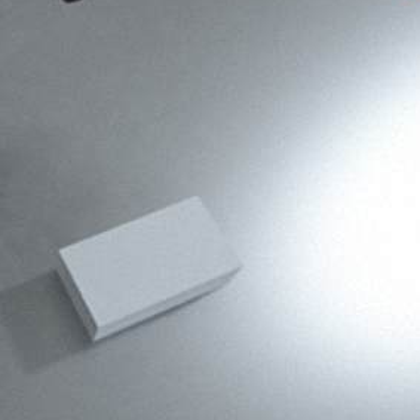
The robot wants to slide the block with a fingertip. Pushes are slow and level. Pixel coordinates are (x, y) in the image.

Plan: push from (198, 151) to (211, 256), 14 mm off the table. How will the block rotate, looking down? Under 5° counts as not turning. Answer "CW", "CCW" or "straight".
CW
